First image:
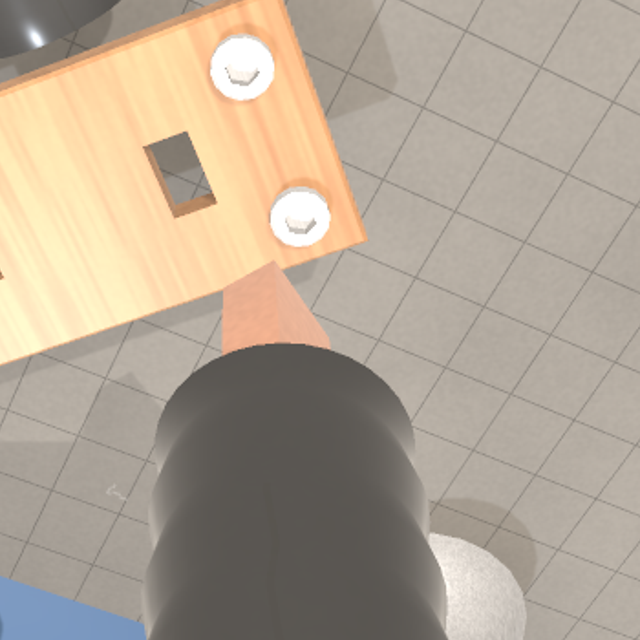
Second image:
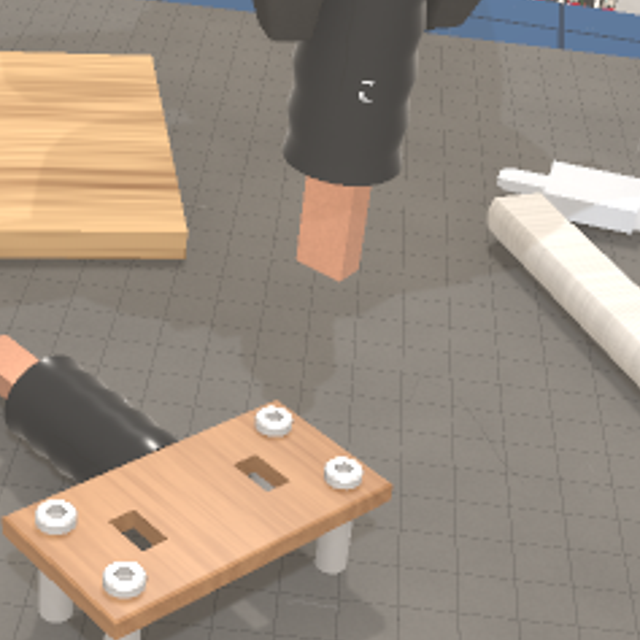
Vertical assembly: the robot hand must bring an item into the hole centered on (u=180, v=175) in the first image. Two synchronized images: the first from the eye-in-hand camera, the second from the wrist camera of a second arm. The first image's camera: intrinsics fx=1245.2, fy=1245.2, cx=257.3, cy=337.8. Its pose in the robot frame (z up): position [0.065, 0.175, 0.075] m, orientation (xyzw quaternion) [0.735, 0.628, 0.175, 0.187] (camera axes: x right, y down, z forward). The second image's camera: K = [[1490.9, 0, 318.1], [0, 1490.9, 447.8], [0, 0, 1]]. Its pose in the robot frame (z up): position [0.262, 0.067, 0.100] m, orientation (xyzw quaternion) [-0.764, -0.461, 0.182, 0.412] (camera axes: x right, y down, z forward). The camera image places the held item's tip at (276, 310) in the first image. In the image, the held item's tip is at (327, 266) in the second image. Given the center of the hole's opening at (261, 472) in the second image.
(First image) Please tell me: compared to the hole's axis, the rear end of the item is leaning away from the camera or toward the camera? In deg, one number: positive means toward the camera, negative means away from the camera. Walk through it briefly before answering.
If it were straight, the item would be seen about 29° from end-on
It's seen about 31° from end-on
Its rear end leans 31 - 29 = 2° away from the camera, so its tip points toward the camera
Final answer: -2

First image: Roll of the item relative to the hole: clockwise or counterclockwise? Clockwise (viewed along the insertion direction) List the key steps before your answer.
Across its tip, its midline runs from (251, 324) to (302, 297)
Matched to the hole, that would run from (248, 319) to (304, 301)
So it's rolled about 12° counterclockwise
Final answer: Counterclockwise

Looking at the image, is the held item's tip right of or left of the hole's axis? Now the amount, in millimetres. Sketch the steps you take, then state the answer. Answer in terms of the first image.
Tip at (276, 310), hole at (180, 175)
Gap along the axis ≈ 33.4 mm
Pushed straight in, it lands at (264, 146)
Its miss has a component of 83.6 px right
Scale that way ≈ 10.29 px/mm
Offset = 83.6 / 10.29 = 8.1 mm
Final answer: 8.1 mm right

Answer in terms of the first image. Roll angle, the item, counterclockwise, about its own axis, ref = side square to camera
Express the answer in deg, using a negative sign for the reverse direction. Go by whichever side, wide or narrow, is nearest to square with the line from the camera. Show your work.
Across its tip, its midline runs from (251, 324) to (302, 297)
Square to the camera, that would run from (247, 312) to (306, 309)
So it's rolled about 28° counterclockwise
Final answer: 28

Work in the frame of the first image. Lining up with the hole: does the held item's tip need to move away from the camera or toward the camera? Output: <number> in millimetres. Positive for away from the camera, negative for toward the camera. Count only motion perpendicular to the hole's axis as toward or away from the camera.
3.1
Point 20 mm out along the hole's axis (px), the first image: (173, 266)
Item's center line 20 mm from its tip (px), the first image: (286, 481)
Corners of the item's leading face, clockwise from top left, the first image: (222, 285), (274, 257), (328, 335), (278, 361)
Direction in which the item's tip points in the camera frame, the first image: [-0.02, -0.53, 0.85]
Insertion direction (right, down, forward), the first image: [-0.02, -0.50, 0.87]
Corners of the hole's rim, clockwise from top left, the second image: (232, 464), (255, 454), (290, 481), (267, 492)
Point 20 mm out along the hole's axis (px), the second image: (272, 363)
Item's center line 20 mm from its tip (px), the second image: (344, 138)
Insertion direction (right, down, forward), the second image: [-0.10, 0.80, 0.59]
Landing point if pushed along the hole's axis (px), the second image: (304, 453)
